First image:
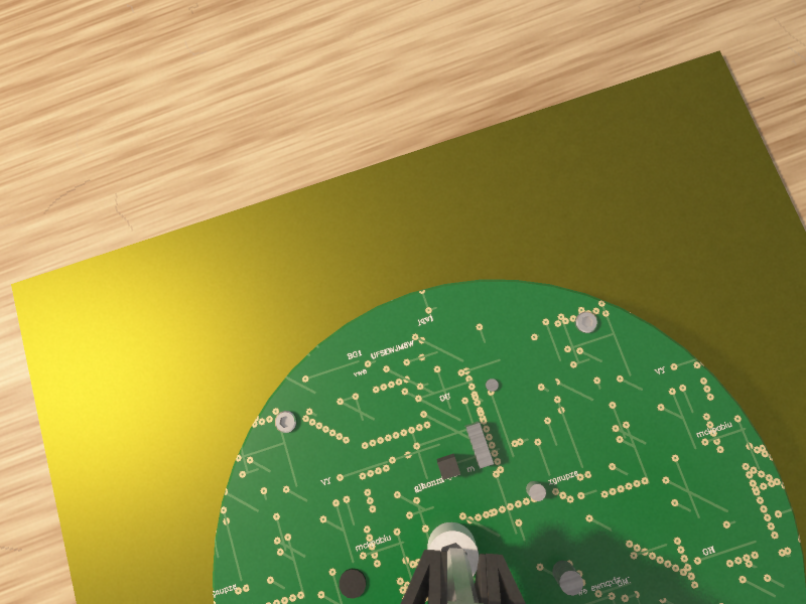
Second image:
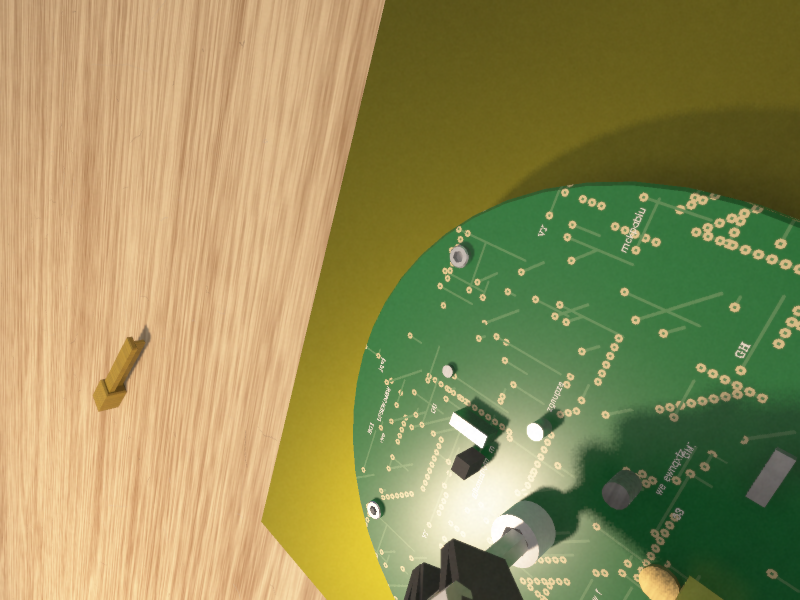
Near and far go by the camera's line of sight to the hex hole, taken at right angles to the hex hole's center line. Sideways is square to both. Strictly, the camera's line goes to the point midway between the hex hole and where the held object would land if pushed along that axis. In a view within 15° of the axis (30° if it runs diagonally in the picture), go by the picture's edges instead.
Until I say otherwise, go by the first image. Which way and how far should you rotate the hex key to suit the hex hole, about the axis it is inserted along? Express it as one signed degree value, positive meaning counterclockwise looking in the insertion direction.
+21°
